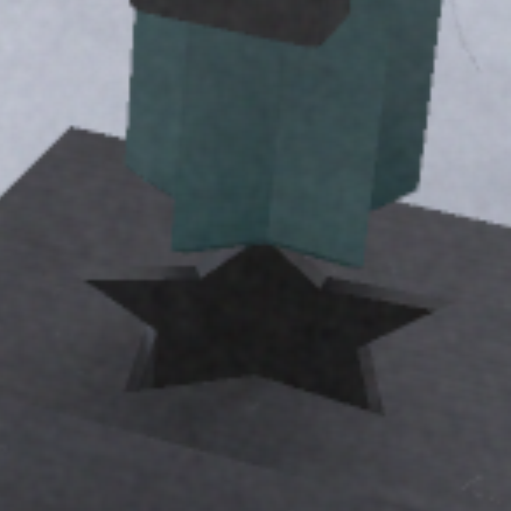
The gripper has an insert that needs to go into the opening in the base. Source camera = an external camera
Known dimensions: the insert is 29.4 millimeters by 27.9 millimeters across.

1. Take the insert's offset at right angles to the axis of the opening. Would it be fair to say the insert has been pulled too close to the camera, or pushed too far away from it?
pushed
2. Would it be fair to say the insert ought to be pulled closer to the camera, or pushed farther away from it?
pulled
